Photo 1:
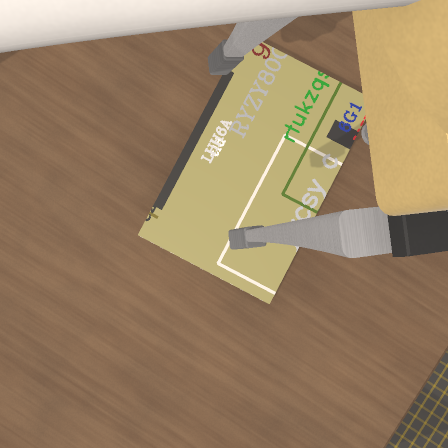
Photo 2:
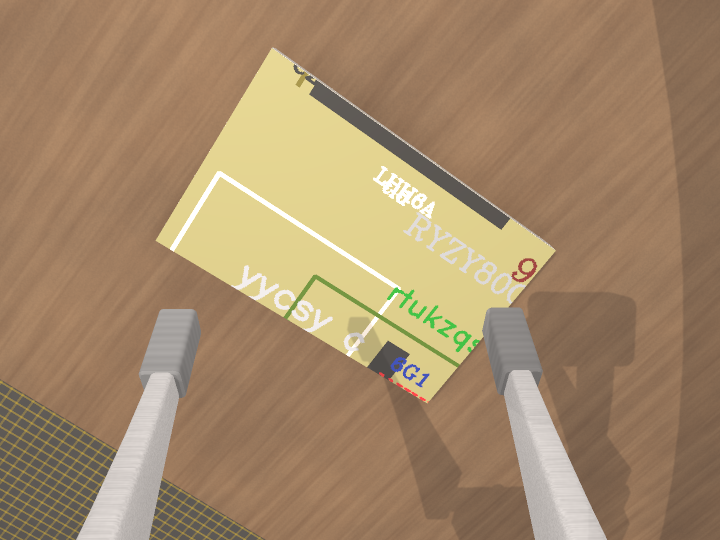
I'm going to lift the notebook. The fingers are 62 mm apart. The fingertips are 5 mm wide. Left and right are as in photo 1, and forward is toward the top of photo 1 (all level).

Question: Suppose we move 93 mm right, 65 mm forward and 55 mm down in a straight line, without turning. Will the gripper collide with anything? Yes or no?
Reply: No
